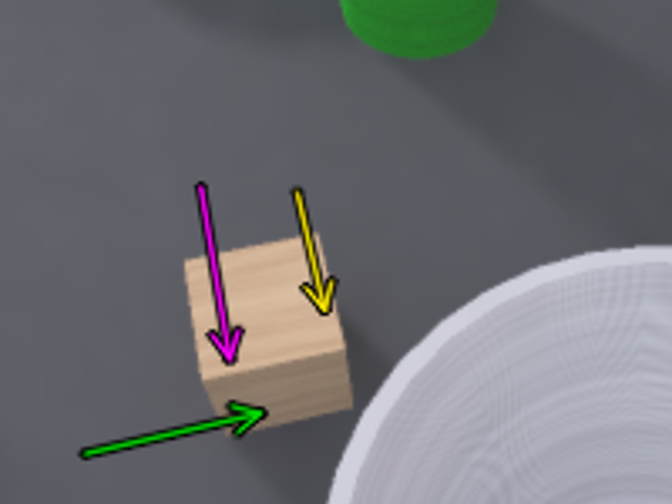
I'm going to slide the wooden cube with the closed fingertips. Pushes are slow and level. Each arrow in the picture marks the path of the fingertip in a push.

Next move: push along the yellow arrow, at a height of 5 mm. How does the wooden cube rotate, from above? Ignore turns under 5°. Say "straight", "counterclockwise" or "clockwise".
clockwise
